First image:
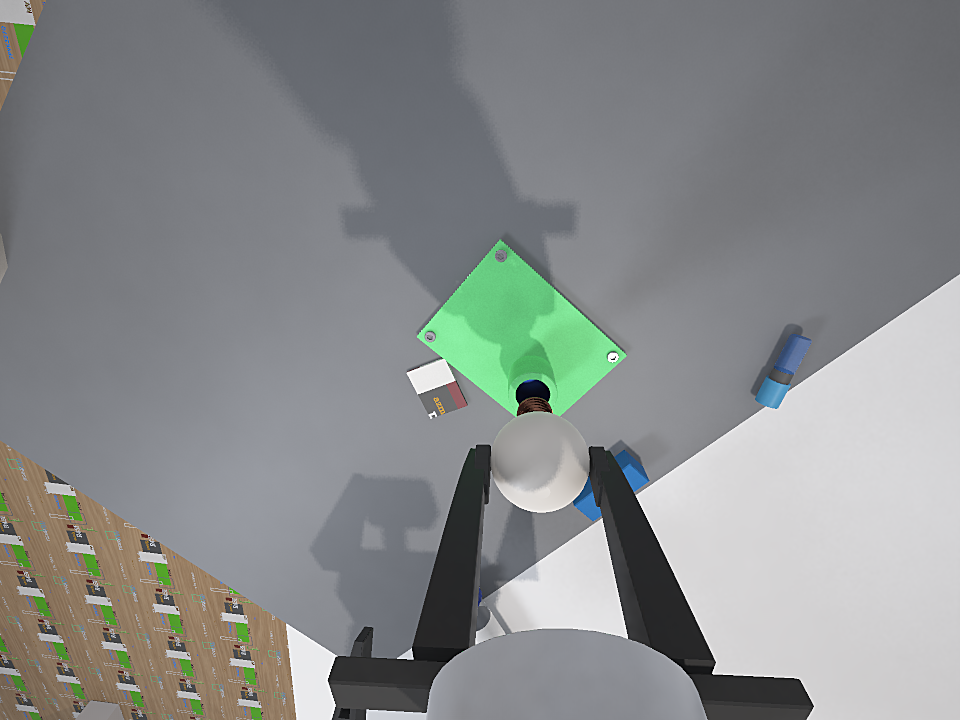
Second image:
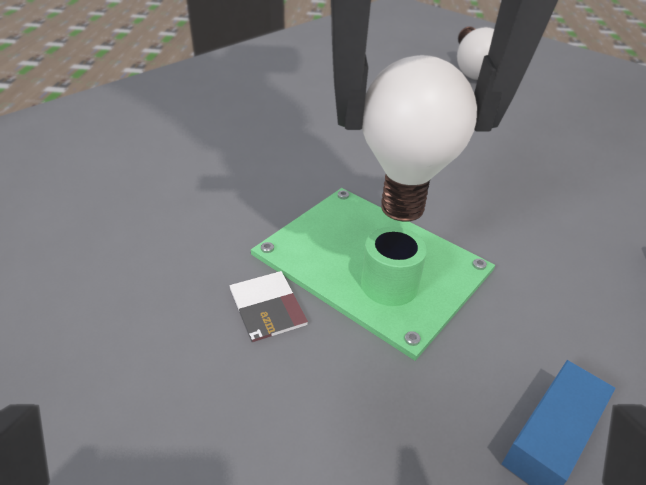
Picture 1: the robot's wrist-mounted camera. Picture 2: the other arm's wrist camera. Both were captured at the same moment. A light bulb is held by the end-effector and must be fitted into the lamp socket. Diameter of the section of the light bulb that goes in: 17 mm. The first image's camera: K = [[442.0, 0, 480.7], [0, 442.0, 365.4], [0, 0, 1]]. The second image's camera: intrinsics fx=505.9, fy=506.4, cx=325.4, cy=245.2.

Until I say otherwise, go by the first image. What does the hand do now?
It's lined up and straight, so guide it straight in.
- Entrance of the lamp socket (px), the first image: (532, 395)
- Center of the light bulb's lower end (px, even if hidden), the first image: (534, 412)
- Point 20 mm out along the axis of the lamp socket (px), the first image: (534, 414)
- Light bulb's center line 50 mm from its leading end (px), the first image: (541, 478)
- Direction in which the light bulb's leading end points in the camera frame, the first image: [0.06, -0.39, 0.92]
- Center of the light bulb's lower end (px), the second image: (402, 209)
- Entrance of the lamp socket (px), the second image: (396, 245)
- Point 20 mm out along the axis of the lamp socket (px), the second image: (402, 206)
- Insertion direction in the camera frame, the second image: [-0.03, 0.75, 0.66]
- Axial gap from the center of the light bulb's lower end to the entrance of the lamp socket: 18.3 mm
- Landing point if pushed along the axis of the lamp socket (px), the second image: (396, 244)
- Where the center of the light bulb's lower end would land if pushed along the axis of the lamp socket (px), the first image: (532, 394)
